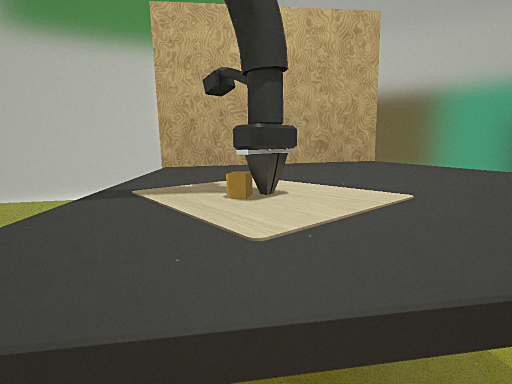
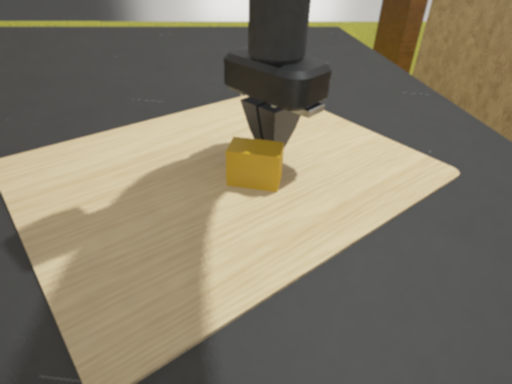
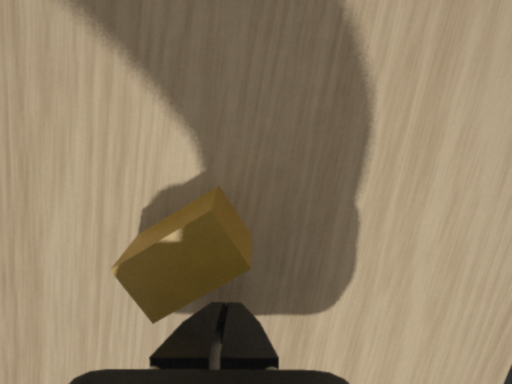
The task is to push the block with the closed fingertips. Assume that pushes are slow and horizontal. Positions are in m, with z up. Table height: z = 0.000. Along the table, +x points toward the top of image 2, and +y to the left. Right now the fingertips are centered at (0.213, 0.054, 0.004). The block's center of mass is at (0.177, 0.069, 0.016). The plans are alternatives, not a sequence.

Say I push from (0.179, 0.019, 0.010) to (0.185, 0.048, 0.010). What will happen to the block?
It slides, and turns counterclockwise by about 20° (seen from above).

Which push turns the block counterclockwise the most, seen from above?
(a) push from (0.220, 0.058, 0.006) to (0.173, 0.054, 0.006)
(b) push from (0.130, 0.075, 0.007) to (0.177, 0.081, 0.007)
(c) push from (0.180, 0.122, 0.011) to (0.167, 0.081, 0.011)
(c)

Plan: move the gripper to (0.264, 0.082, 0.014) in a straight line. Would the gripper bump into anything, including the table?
No.

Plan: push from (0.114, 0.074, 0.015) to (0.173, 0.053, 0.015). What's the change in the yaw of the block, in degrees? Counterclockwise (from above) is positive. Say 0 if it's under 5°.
51

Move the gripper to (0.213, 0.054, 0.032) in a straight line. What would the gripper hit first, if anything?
Nothing

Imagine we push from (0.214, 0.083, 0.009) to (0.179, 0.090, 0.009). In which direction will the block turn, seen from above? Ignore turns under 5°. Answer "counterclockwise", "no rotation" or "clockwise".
counterclockwise
